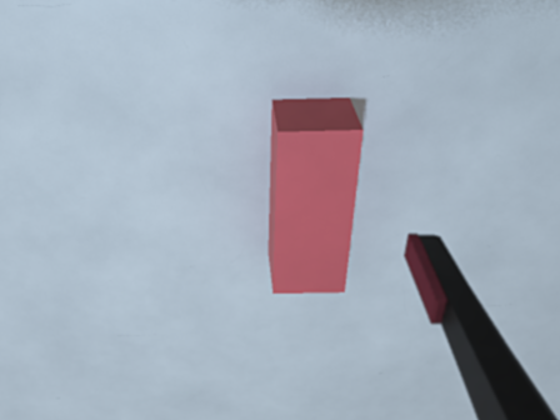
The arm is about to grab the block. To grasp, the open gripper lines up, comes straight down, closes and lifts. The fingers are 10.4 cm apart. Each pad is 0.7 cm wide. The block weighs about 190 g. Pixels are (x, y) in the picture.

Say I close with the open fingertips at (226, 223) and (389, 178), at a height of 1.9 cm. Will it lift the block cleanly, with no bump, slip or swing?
Yes.
